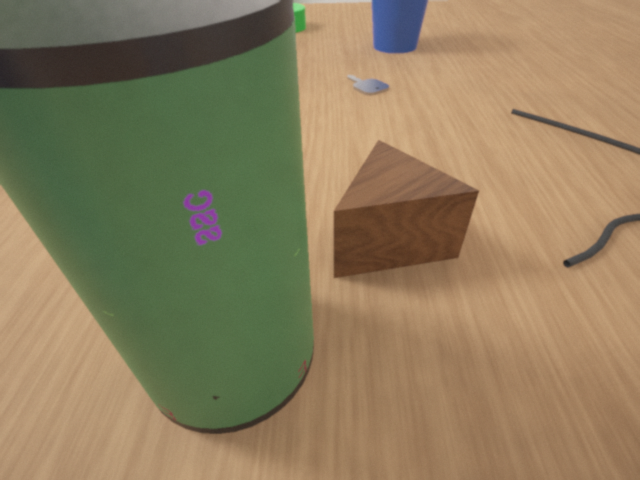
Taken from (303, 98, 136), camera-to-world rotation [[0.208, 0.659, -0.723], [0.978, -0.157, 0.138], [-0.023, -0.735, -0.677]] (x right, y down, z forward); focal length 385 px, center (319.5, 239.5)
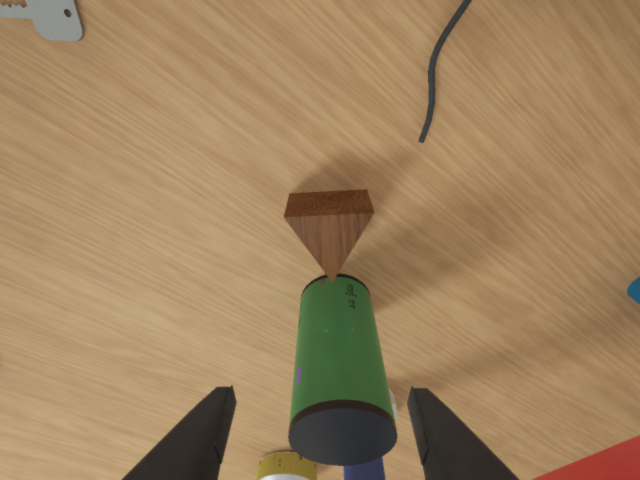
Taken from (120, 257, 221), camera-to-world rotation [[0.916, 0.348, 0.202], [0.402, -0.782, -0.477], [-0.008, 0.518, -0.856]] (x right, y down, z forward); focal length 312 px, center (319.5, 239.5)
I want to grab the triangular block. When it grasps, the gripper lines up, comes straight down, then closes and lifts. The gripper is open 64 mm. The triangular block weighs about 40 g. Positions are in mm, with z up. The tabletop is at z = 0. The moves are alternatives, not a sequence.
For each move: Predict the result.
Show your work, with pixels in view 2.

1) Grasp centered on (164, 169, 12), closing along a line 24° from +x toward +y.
Open fingertips: (284, 206) and (371, 206)
Their height above the table: 12 mm
Way in: clear.
The fingers overlap it by 28 mm from their tips.
Width at the pads: 57 mm
Once gripped, the pads press on it about 15° from head-on.
Weight: about 40 g
Center of mass: (329, 225), 12 mm horizontally from the middle of where it's gripped
The pads can hold that.
Answer: It's held firmly, and lifts cleanly.

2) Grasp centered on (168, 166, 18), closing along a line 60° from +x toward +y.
Open fingertips: (297, 238) and (369, 191)
Their height above the table: 18 mm
Way in: clear.
The fingers overlap it by 23 mm from their tips.
Width at the pads: 52 mm
Once gripped, the pads press on it head-on.
Weight: about 40 g
Center of mass: (329, 225), 10 mm horizontally from the middle of where it's gripped
The pads can hold that.
Answer: It's held firmly, and lifts cleanly.
